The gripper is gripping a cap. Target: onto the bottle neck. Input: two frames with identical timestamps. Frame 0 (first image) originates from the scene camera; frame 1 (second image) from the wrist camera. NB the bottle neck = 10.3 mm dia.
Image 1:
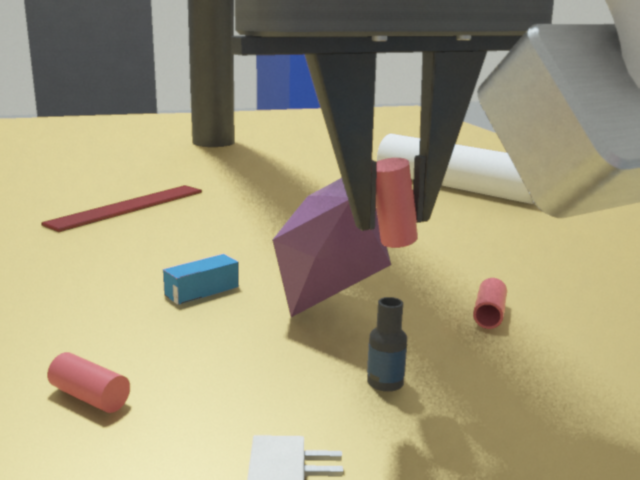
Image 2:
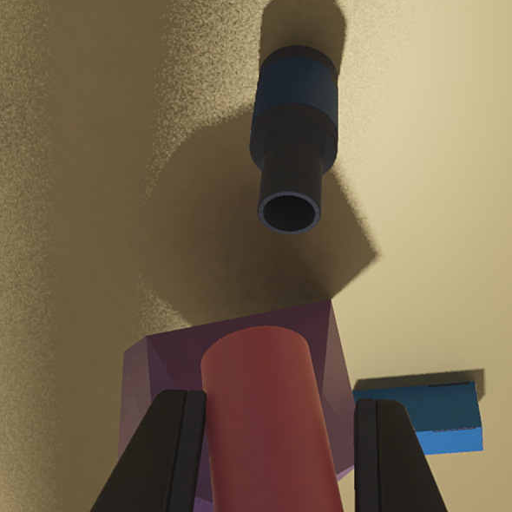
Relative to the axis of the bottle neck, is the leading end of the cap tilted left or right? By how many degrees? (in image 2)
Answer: 12° left
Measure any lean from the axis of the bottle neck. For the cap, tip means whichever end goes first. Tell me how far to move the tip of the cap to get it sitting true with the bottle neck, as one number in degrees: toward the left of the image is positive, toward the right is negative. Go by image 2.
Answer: -12°
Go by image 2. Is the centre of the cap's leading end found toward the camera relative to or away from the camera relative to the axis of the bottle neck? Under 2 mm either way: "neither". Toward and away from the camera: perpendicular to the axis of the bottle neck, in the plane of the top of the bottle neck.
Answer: neither
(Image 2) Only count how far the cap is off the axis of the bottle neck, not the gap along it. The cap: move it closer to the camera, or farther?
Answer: Closer
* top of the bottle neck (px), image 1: (390, 301)
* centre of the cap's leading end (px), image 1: (399, 239)
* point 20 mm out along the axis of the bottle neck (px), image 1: (393, 255)
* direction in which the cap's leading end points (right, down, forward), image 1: [0.17, 0.89, 0.42]
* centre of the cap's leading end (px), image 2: (255, 356)
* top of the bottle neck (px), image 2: (289, 213)
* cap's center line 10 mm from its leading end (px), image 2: (265, 425)
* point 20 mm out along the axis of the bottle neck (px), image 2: (281, 317)
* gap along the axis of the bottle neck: 25.5 mm
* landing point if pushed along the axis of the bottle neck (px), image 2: (268, 218)
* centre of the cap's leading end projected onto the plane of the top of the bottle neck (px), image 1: (395, 299)
